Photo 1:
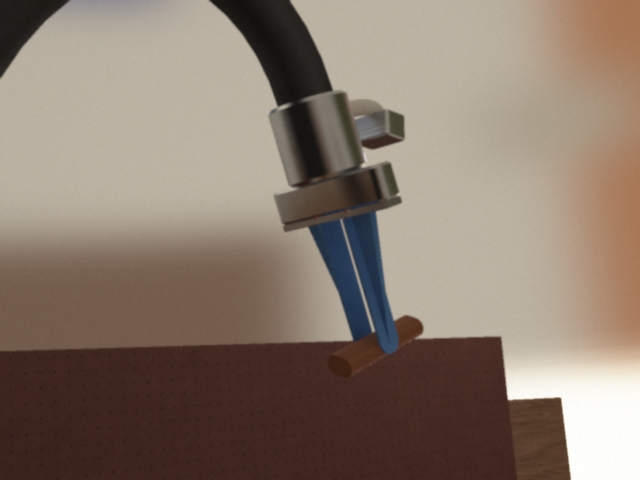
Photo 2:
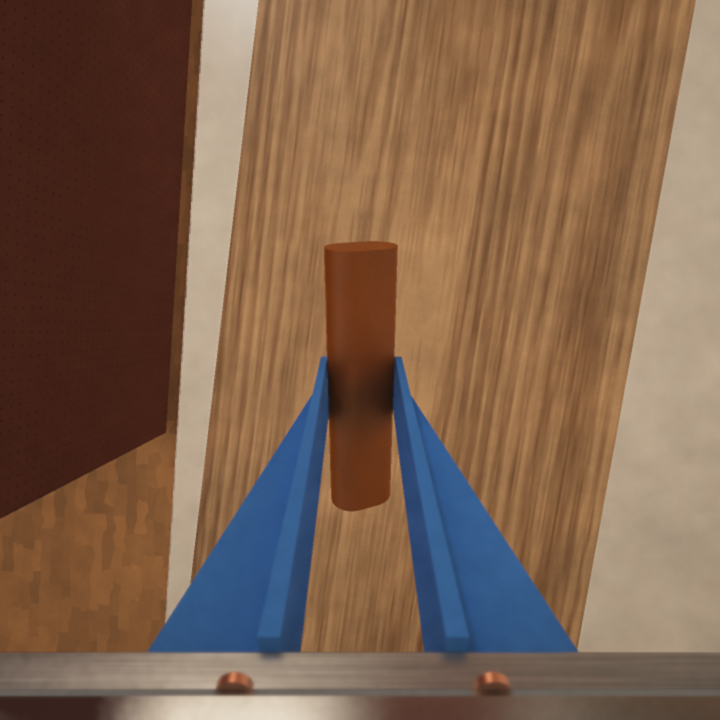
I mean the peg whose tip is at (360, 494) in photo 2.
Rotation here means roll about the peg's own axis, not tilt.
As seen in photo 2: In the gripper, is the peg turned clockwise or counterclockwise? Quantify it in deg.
counterclockwise, 22 deg
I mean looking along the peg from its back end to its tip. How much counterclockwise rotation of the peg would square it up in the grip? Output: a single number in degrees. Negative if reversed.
-22
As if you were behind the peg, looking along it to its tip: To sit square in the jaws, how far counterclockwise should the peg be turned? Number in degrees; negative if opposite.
-22
